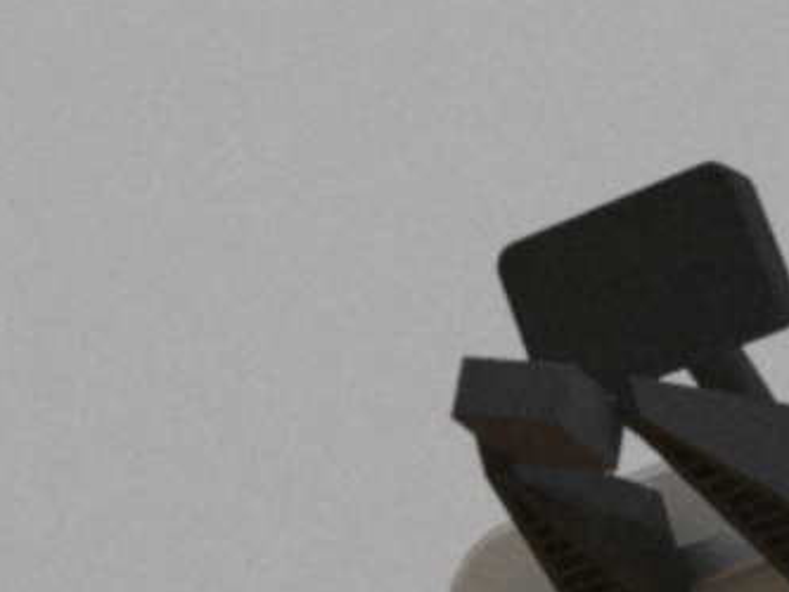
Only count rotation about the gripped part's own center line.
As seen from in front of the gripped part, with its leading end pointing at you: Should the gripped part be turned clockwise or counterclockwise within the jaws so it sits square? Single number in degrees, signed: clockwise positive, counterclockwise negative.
-25
